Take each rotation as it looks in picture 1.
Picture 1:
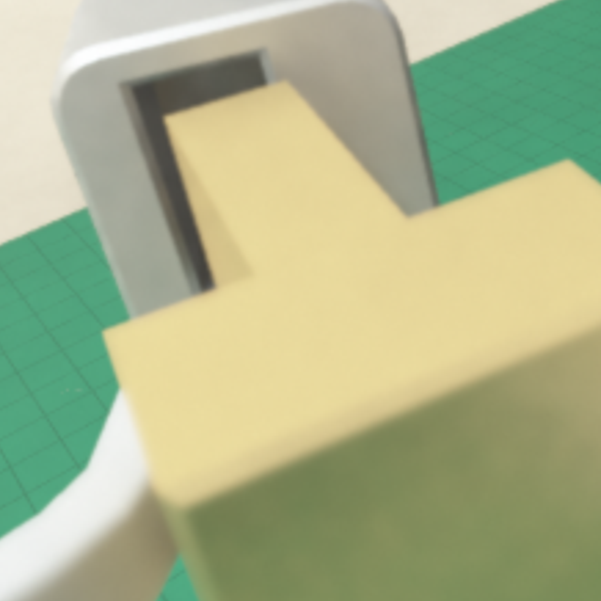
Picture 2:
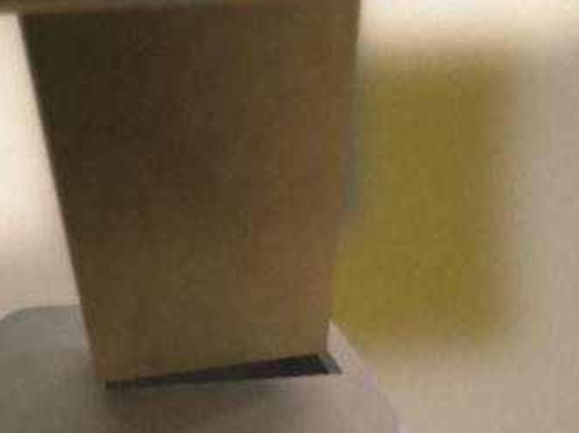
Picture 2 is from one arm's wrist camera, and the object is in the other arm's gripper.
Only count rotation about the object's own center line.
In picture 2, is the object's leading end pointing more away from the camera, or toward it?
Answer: Away

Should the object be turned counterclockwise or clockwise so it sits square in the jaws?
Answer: Clockwise

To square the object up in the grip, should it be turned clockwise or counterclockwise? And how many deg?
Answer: 8° clockwise
